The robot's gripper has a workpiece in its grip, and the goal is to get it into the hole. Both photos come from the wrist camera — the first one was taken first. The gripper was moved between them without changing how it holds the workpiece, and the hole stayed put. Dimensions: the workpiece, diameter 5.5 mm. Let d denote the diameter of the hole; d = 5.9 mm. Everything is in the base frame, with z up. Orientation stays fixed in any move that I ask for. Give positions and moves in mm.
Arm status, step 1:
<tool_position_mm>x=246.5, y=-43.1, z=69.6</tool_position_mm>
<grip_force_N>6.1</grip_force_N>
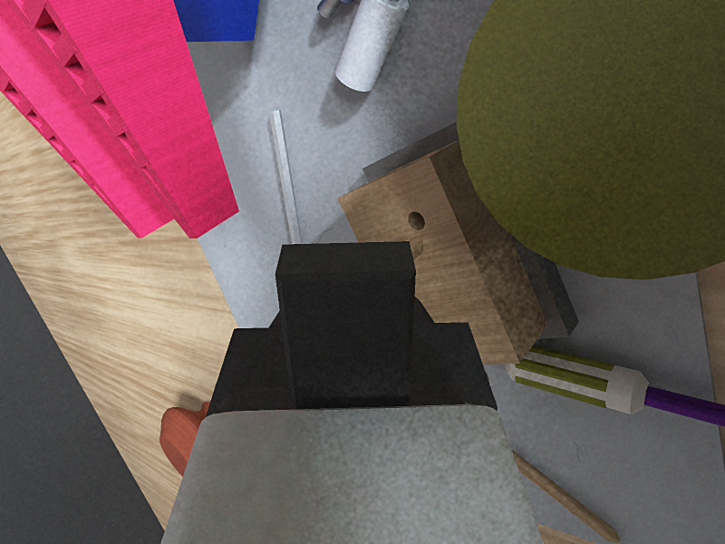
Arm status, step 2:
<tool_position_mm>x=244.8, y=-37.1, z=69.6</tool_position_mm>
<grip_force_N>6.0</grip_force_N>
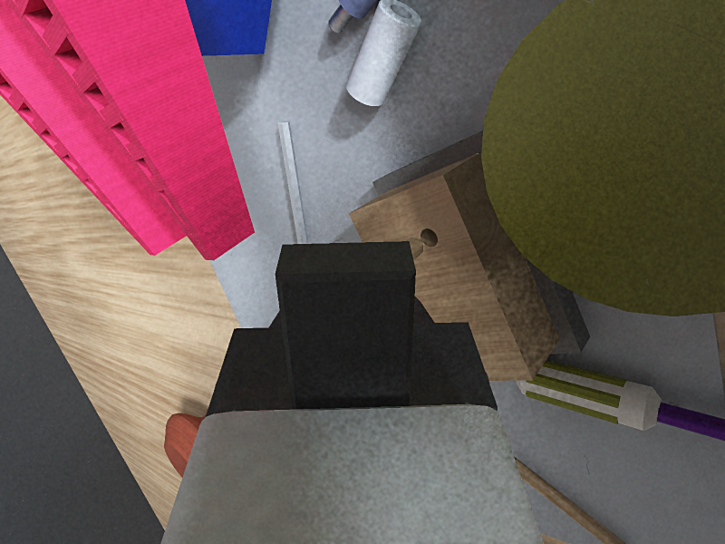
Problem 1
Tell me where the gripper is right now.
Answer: x=244.8, y=-37.1, z=69.6
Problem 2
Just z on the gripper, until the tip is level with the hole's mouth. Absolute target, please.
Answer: x=244.8, y=-37.1, z=61.8
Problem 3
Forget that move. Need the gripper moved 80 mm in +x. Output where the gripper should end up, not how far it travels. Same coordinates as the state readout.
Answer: x=324.8, y=-37.1, z=69.6
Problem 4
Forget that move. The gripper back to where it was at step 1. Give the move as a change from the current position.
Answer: x=1.7, y=-6.0, z=0.0
